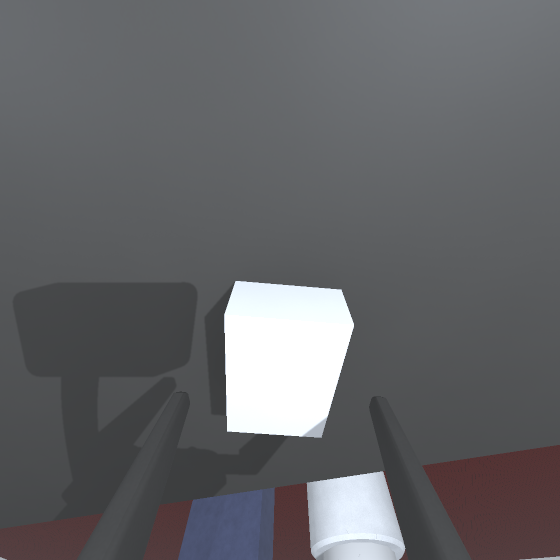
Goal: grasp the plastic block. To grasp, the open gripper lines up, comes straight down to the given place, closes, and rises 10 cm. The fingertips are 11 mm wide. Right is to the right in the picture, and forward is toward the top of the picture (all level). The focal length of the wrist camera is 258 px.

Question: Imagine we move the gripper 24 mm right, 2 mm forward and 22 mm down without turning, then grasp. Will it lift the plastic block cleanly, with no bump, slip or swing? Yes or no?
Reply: No
